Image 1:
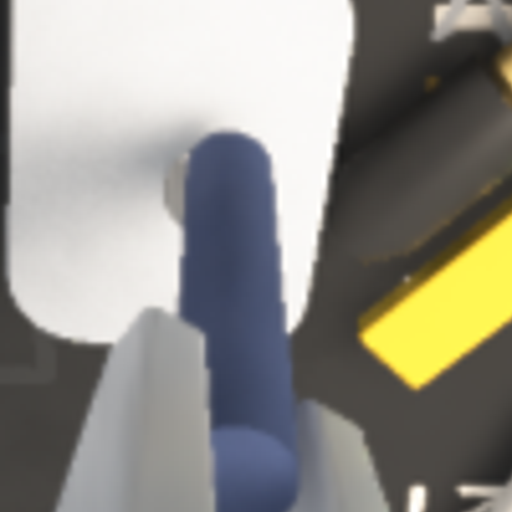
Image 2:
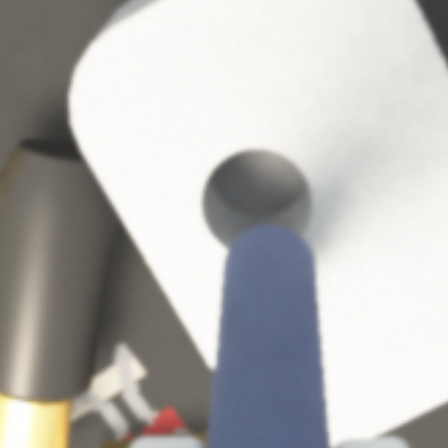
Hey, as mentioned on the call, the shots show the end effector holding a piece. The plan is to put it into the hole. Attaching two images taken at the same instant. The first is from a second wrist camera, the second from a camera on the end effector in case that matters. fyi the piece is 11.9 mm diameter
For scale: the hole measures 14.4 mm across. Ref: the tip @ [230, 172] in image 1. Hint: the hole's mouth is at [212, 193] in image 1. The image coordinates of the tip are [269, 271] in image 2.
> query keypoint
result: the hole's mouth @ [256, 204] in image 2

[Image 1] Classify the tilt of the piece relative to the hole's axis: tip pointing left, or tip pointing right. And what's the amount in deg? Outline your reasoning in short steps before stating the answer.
Tip at [230, 172]
50 mm back along its center line: [232, 364]
If it were straight, that would be at [226, 379]
The difference has a component of 4.6 px right
At about 9.76 px/mm, that's 4.6 / 9.76 = 0.5 mm
Its back end leans asin(0.5 / 50) = 1° that way, so its tip points left
Answer: left, 1°
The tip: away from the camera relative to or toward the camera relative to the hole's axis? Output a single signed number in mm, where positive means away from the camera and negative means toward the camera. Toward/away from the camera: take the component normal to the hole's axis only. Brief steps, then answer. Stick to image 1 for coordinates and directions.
Image 1: tip at [230, 172], hole at [212, 193]
Image 2: tip at [269, 271], hole at [256, 204]
Let g be the gap along the axis, d the offset away from image 1's camera, and s the offset to the right in image 1
s ≈ 2.3 mm
In image 1 it looks -3.0 mm out along the axis: 0.44 g + 0.9 d - 0.01 s = -3.0
In image 2 it looks 8.1 mm out along the axis: 0.24 g - 0.76 d + 0.61 s = 8.1
Solving: g = 6.8 mm, d = -6.7 mm
Answer: -6.7
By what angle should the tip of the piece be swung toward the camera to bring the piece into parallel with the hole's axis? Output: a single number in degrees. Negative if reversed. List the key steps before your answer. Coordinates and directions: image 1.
If it were straight, the piece would be seen about 25° from end-on
It's seen about 23° from end-on
Its back end leans 25 - 23 = 2° toward the camera, so its tip points away from the camera
Answer: 2
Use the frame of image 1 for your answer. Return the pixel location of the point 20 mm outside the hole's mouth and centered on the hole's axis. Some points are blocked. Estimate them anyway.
[210, 261]
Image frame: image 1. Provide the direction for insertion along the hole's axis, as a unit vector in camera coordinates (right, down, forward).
[0.00, -0.56, 0.83]
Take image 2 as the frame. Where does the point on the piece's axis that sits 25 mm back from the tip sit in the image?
[269, 342]
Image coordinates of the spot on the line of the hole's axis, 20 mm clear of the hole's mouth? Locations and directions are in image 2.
[252, 246]
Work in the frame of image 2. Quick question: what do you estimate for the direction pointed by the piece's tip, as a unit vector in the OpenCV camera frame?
[0.00, -0.45, 0.89]
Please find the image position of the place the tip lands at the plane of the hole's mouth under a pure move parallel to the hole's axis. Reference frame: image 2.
[270, 256]
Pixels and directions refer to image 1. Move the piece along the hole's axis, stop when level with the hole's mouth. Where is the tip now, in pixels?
[230, 151]
